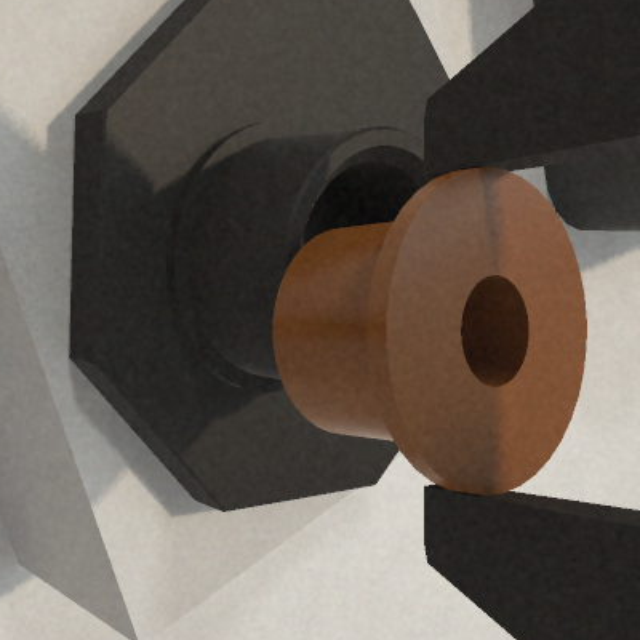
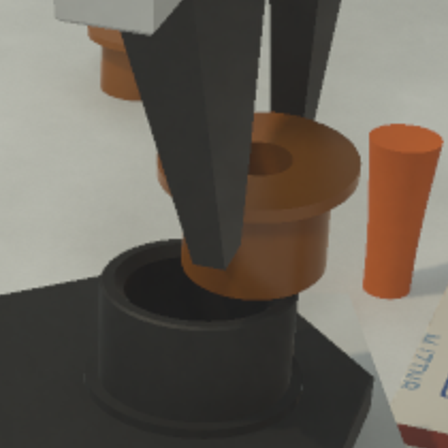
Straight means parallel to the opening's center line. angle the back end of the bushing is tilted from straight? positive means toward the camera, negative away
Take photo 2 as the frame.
+6°
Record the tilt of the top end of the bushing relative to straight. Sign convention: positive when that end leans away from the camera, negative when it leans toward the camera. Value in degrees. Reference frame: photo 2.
-6°
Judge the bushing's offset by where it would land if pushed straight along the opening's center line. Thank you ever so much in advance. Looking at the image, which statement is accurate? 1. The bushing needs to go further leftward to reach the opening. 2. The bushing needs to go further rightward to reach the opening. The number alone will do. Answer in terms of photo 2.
1
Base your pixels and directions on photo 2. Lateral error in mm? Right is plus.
8 mm
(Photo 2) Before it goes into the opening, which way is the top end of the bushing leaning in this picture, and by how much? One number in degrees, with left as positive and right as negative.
2°
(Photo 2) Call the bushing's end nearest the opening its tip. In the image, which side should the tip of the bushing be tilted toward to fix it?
Left
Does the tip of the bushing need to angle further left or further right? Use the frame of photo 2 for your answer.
Further left
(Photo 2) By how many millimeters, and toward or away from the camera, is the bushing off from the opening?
5 mm away from the camera.
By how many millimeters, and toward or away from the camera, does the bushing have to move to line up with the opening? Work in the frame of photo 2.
5 mm toward the camera.
